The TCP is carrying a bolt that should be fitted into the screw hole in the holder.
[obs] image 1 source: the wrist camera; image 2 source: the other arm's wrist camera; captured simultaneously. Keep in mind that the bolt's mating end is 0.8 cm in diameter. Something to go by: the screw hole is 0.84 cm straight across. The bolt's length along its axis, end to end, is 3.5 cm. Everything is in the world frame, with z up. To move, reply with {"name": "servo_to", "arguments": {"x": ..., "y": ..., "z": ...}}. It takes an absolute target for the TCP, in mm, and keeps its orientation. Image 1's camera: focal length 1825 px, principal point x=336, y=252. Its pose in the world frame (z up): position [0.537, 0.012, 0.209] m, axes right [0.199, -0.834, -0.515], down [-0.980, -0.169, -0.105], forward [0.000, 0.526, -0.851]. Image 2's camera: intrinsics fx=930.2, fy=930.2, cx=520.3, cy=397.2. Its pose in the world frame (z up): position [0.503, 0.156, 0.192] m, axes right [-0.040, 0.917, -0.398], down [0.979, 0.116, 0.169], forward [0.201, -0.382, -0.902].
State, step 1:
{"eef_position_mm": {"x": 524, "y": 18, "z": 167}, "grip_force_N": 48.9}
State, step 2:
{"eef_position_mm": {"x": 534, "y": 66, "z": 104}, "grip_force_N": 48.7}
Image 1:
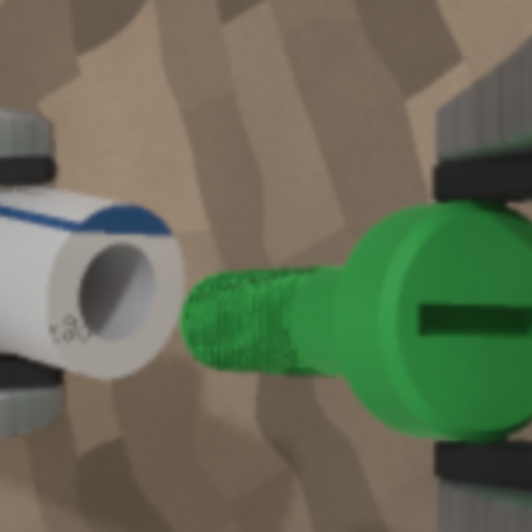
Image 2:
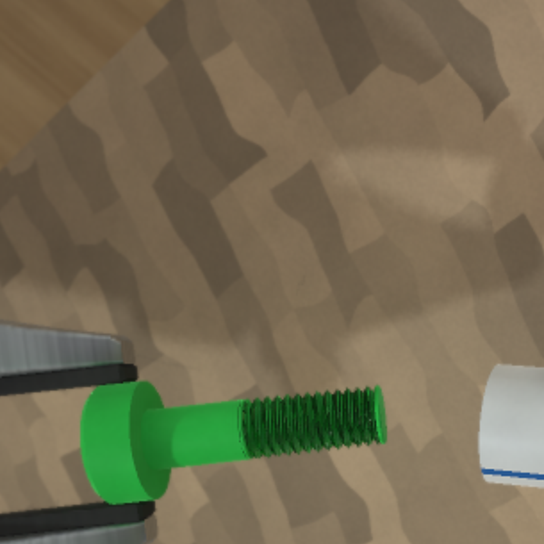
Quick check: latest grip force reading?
48.7 N
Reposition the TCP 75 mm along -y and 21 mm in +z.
{"name": "servo_to", "arguments": {"x": 534, "y": -9, "z": 125}}
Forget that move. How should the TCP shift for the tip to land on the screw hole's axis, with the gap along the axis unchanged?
{"name": "servo_to", "arguments": {"x": 534, "y": 66, "z": 103}}
